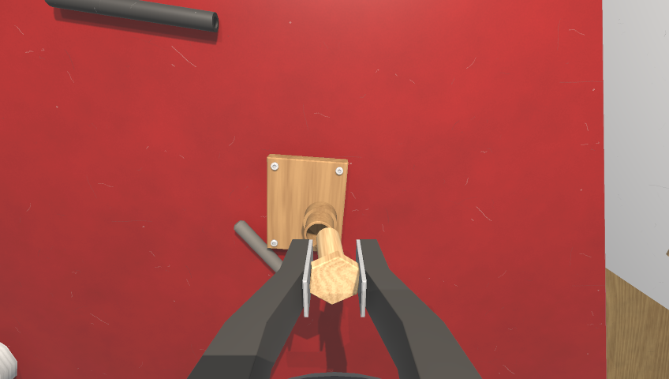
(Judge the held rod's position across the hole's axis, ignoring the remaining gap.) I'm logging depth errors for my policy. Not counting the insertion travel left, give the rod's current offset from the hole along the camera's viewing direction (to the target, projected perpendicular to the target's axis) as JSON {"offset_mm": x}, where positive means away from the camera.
{"offset_mm": -6.5}
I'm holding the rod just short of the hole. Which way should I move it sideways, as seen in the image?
Left.
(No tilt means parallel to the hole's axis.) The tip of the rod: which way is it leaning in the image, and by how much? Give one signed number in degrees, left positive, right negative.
6°
